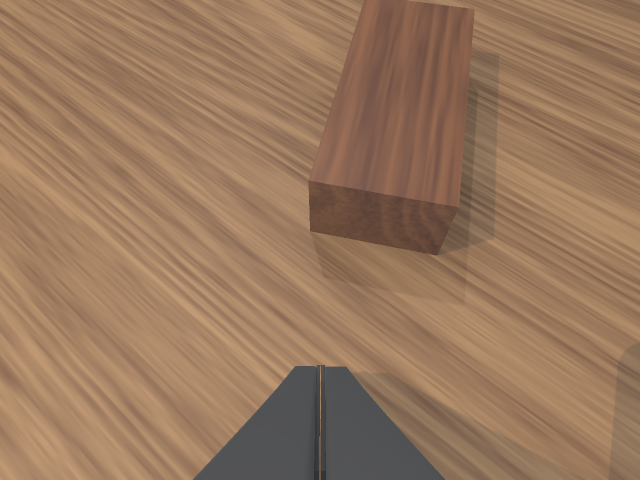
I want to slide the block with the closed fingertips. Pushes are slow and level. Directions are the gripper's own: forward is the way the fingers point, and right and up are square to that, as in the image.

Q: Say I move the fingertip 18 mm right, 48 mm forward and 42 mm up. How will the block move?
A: It slides along with almost no turn.
